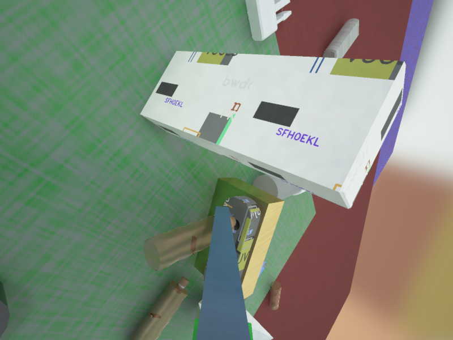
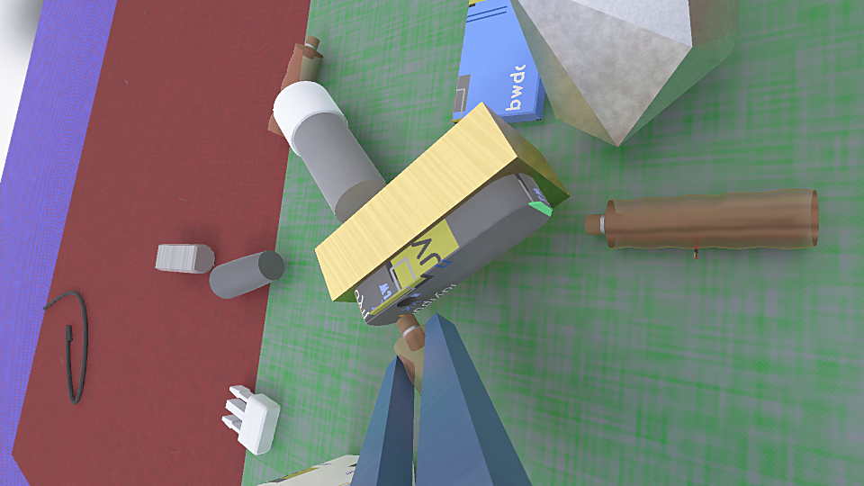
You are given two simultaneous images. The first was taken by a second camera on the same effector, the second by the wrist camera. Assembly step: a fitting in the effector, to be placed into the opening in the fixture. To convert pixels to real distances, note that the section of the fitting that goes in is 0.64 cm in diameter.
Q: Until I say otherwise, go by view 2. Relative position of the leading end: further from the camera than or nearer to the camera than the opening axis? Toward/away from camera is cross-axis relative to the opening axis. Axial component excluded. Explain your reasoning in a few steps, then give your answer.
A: View 2: leading end at (404, 319), opening at (407, 302)
View 1: leading end at (232, 221), opening at (235, 224)
Let g be the gap along the axis, d the offset away from view 2's camera, and s the offset to the right in view 2
s ≈ -2.7 mm
In view 2 it looks 4.7 mm out along the axis: 0.95 g + 0.32 d = 4.7
In view 1 it looks -2.4 mm across the axis (down is positive): -0.95 d + 0.3 s = -2.4
Solving: g = 4.4 mm, d = 1.7 mm
Final answer: further
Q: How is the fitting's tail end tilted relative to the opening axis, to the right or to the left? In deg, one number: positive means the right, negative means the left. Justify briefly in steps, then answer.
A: Leading end at (404, 319)
10 mm back along its center line: (419, 345)
If it were straight, that would be at (416, 347)
The difference has a component of 3.9 px to the right
At about 3.24 px/mm, that's 3.9 / 3.24 = 1.2 mm
Its tail end leans asin(1.2 / 10) = 7° that way, so its leading end points to the left
Final answer: 7
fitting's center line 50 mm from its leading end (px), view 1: (159, 251)
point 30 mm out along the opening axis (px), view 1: (199, 233)
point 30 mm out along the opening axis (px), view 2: (444, 391)
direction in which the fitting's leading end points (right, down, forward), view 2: [-0.49, -0.73, 0.47]
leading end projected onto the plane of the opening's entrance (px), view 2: (399, 306)
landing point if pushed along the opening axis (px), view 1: (236, 220)
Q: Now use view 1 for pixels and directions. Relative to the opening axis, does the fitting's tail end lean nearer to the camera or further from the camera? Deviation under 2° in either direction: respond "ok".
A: further
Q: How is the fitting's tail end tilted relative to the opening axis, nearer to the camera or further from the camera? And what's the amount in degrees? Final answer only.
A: further, 5°
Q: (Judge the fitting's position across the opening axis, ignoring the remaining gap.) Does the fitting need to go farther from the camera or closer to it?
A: Farther from the camera, by 2.1 mm.
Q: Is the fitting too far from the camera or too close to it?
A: Too close to the camera, by 2.1 mm.
